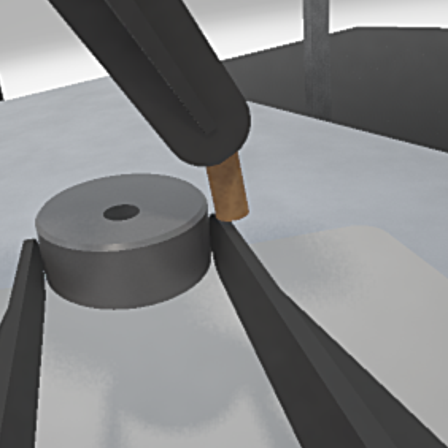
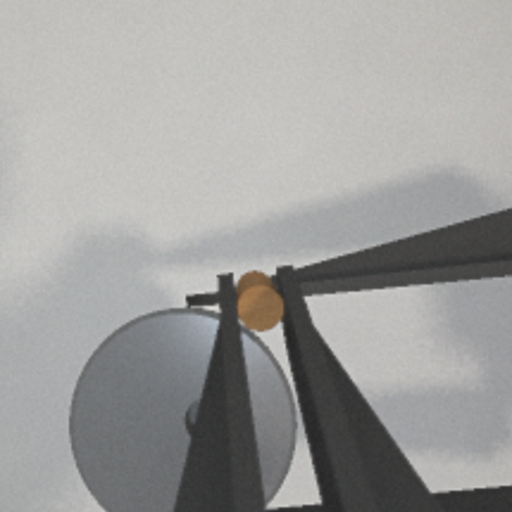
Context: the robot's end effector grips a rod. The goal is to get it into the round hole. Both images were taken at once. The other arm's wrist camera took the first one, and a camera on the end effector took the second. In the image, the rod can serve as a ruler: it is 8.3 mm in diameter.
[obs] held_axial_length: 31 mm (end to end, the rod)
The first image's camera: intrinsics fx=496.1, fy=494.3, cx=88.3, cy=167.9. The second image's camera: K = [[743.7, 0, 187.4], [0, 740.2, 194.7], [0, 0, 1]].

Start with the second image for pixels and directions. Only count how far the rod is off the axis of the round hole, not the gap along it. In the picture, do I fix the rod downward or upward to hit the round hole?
Fix it downward in the picture.

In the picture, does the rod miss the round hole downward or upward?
It misses upward in the picture.

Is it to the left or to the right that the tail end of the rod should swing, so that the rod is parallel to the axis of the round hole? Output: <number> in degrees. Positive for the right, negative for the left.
0

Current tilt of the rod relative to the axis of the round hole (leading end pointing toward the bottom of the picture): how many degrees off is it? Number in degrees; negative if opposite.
-7

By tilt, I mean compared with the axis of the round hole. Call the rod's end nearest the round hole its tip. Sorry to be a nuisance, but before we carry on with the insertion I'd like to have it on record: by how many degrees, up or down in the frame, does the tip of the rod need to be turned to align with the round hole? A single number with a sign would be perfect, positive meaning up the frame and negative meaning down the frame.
-7°

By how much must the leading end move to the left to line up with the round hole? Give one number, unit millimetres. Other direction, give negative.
10

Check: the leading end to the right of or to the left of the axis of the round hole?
right
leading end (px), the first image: (232, 213)
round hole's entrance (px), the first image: (121, 212)
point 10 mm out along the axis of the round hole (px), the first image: (116, 179)
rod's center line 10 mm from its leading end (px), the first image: (225, 177)
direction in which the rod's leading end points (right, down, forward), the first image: [0.27, 0.91, 0.32]
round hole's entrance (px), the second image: (208, 421)
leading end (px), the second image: (254, 289)
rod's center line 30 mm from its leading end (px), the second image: (260, 307)
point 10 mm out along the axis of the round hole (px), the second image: (206, 428)
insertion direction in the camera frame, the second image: [0.06, 0.14, 0.99]
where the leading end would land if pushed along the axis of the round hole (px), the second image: (254, 289)
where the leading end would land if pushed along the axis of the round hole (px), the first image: (232, 218)

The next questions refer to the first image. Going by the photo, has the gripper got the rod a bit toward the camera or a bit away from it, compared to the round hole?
A bit toward the camera, 9 mm.

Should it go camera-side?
No.

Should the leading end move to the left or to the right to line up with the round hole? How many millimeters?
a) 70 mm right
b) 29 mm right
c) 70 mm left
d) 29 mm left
d

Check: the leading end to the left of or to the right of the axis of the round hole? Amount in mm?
right, 29 mm
